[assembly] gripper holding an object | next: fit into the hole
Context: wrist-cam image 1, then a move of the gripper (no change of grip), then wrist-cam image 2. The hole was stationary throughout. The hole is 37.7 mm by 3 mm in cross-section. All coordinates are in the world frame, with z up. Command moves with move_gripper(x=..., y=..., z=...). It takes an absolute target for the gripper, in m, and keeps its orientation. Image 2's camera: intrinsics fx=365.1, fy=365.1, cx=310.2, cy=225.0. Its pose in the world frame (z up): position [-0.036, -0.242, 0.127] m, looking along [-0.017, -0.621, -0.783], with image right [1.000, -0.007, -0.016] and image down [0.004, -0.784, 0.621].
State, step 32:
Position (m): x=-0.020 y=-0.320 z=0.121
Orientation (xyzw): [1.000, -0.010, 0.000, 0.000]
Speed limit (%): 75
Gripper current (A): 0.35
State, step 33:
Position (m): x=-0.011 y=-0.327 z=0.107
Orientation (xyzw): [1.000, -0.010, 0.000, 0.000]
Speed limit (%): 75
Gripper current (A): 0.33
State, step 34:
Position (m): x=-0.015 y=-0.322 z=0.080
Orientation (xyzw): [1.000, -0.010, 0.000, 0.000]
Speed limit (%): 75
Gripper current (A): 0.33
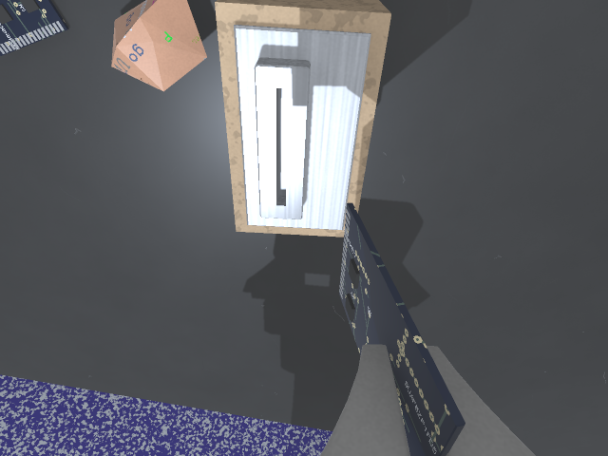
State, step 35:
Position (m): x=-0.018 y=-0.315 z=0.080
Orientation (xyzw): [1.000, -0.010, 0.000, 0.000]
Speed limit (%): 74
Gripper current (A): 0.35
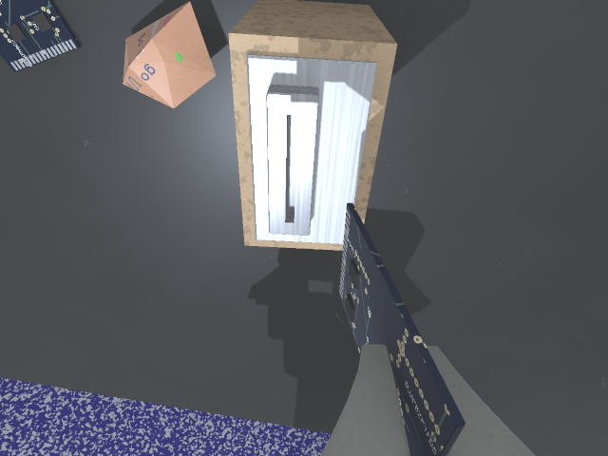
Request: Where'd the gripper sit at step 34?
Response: x=-0.015 y=-0.322 z=0.080
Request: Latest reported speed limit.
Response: 74%
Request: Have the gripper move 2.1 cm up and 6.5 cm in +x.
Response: move_gripper(x=0.047, y=-0.315, z=0.101)
